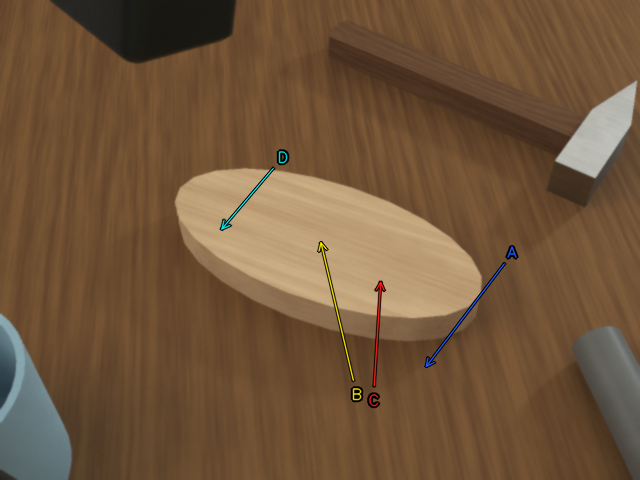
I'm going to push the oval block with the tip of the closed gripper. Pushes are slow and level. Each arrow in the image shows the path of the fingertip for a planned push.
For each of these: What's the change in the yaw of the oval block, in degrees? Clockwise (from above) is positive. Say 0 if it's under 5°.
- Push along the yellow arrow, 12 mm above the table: 0
